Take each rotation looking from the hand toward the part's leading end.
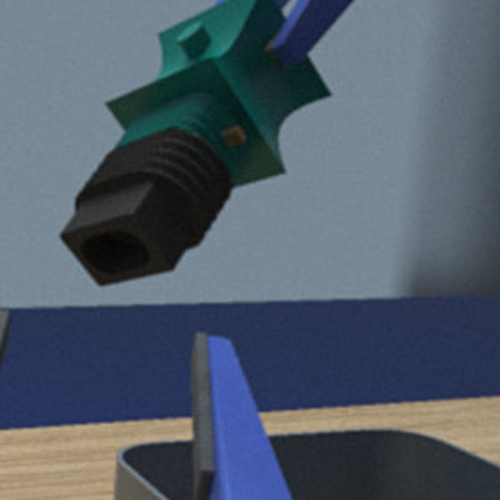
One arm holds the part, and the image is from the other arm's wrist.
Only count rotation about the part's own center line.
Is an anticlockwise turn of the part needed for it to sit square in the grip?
No
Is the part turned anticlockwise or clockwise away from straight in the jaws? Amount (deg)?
Anticlockwise, 8°
